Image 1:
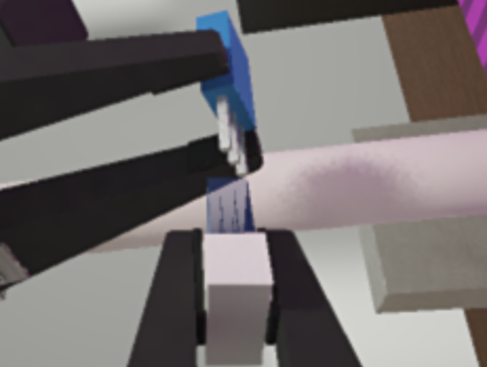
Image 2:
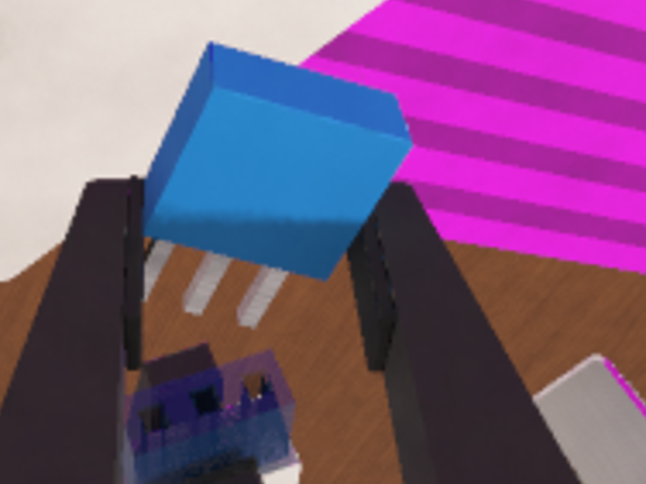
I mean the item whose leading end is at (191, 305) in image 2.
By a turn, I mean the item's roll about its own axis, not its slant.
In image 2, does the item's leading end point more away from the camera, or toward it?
away

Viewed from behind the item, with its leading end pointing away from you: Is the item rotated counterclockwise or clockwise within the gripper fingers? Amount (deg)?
counterclockwise, 1°
